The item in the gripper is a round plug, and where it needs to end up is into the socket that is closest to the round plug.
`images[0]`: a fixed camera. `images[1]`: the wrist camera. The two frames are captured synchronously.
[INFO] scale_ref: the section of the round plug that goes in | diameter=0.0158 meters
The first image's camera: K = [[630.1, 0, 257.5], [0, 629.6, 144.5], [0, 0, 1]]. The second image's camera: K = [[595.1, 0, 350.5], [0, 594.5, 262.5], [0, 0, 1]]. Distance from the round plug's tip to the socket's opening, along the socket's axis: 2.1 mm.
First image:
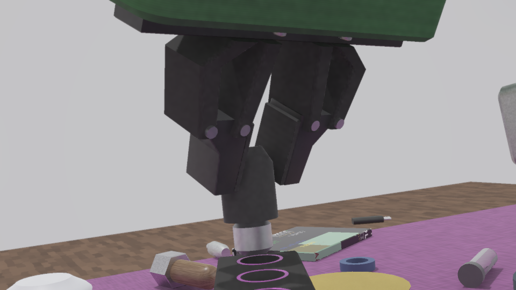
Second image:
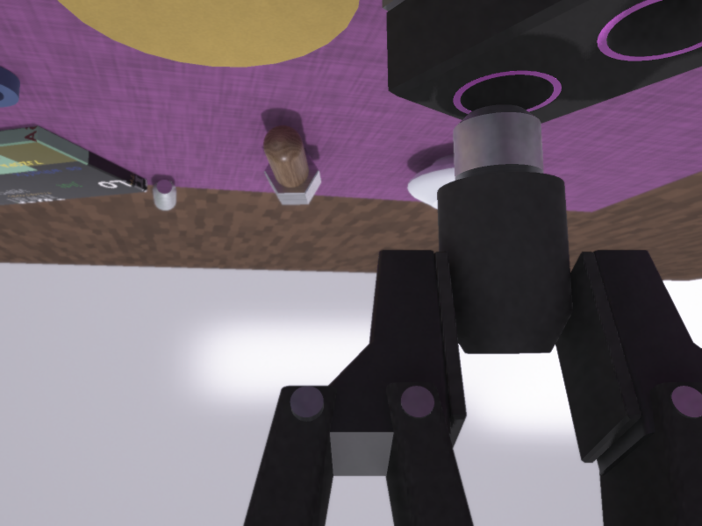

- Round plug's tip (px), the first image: (254, 252)
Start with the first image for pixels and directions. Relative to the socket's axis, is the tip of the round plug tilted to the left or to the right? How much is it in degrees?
1° right
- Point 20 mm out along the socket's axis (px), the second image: (512, 203)
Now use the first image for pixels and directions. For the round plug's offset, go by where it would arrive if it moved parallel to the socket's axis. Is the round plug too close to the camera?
No.
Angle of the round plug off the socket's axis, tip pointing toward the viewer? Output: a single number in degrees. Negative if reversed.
1
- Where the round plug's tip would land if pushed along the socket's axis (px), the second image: (495, 105)
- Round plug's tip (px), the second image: (495, 116)
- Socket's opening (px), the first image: (259, 259)
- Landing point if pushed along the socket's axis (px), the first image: (254, 258)
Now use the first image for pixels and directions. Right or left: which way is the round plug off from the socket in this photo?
It's off to the left.
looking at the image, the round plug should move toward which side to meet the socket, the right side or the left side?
the right side
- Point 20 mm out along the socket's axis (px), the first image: (255, 210)
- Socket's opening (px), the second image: (506, 95)
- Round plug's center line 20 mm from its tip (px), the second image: (500, 221)
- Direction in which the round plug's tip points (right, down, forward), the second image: [-0.01, -0.99, 0.14]
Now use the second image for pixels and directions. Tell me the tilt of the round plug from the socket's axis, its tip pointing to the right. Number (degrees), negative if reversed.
0
